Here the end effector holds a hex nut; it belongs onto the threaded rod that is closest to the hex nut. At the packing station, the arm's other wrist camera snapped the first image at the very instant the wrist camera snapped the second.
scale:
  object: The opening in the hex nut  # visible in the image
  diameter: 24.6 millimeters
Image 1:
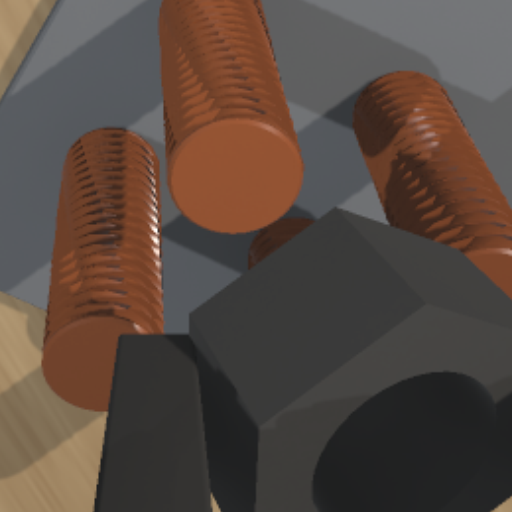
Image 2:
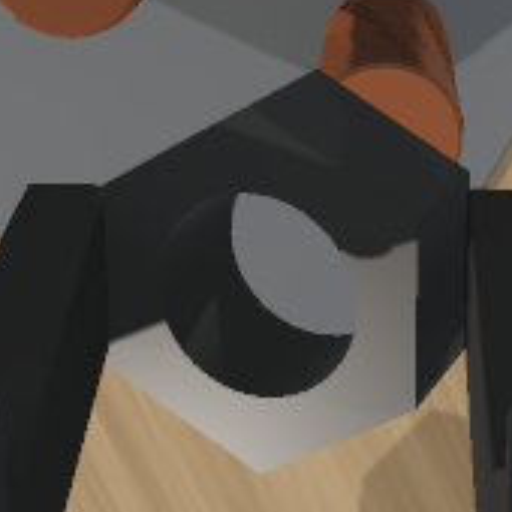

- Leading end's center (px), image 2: (321, 242)
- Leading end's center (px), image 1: (322, 346)
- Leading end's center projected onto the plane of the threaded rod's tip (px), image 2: (333, 149)
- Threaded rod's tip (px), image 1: (235, 179)
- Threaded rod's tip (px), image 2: (386, 139)
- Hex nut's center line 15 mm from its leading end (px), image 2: (273, 281)
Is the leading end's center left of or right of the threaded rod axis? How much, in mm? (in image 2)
7.8 mm left
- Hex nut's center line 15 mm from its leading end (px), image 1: (382, 425)
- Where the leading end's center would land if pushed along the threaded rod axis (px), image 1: (282, 171)
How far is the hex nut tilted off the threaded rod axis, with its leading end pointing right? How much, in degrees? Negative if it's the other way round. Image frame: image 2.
19
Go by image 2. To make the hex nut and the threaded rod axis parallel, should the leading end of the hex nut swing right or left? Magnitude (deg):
19 degrees left
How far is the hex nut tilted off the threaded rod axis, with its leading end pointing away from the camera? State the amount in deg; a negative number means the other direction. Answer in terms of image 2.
-2
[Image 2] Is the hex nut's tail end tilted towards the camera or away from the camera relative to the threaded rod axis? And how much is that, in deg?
2 degrees away
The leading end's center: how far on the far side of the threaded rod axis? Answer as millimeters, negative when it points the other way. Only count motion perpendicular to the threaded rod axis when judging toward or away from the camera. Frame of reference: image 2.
2.2
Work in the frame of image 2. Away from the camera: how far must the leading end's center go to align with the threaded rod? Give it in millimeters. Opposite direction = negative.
-2.2
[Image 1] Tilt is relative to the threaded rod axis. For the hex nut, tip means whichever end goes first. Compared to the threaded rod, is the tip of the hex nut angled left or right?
Left.
